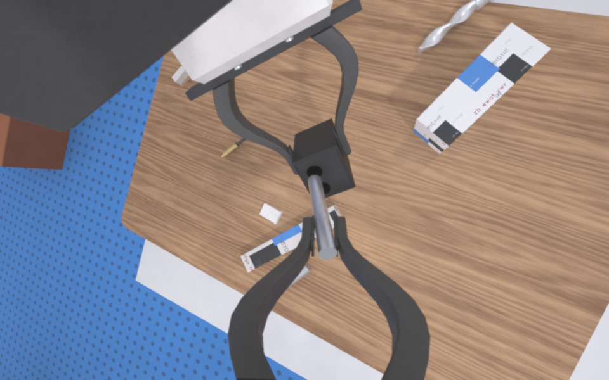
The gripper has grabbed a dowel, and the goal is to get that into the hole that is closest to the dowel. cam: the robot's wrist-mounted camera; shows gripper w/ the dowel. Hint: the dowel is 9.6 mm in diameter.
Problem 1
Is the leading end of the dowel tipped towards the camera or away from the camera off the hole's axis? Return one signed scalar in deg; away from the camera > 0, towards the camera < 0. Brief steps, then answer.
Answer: If it were straight, the dowel would be seen about 33° from end-on
It's seen about 33° from end-on
Its tail end leans 33 - 33 = 0°
Answer: 0
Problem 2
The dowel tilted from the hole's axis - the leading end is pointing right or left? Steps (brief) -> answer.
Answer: Leading end at (314, 180)
50 mm back along its center line: (323, 228)
If it were straight, that would be at (316, 228)
The difference has a component of 7.0 px right
At about 1.77 px/mm, that's 7.0 / 1.77 = 4.0 mm
Its tail end leans asin(4.0 / 50) = 5° that way, so its leading end points left
Answer: left
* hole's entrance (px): (314, 172)
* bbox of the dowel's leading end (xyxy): [307, 174, 321, 186]
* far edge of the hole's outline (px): (314, 178)
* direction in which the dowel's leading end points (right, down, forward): [-0.07, -0.57, 0.82]
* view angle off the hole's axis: 31 degrees
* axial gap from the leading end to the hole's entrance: 8.2 mm
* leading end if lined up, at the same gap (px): (314, 178)
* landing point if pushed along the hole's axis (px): (314, 174)
